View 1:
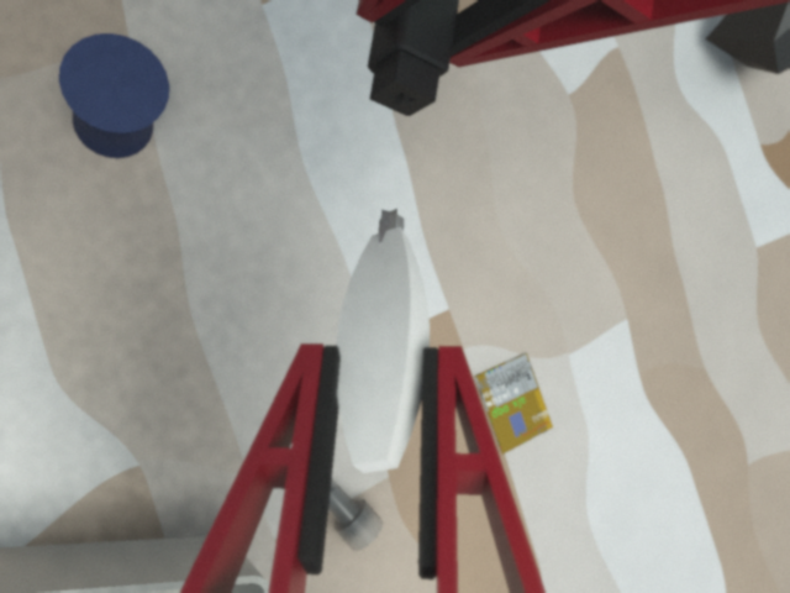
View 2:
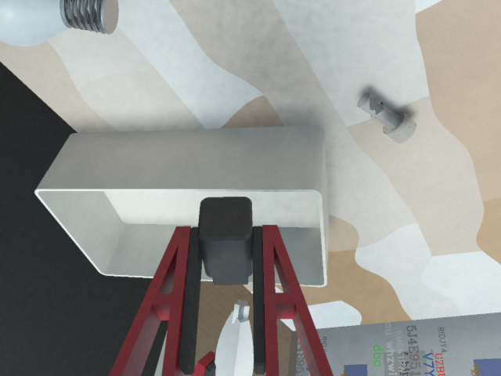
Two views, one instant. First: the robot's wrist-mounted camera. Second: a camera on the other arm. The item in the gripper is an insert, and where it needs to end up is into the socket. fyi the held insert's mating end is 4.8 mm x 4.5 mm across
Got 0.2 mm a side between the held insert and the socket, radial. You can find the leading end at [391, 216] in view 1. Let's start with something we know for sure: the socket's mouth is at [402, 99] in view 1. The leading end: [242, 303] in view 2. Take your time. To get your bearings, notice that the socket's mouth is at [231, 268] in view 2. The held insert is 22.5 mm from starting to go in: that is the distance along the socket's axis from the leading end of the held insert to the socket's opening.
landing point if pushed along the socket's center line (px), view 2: [239, 266]
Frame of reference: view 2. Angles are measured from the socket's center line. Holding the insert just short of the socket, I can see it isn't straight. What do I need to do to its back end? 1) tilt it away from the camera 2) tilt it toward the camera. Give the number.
1
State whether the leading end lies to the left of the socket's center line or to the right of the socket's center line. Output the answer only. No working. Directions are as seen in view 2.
right
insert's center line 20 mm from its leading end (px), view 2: [235, 350]
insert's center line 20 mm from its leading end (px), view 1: [385, 302]
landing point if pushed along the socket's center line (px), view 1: [409, 105]
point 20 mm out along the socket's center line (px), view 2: [235, 301]
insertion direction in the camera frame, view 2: [-0.04, -0.66, -0.75]
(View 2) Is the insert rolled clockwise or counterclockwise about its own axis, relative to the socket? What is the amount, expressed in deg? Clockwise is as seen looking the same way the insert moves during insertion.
28° clockwise
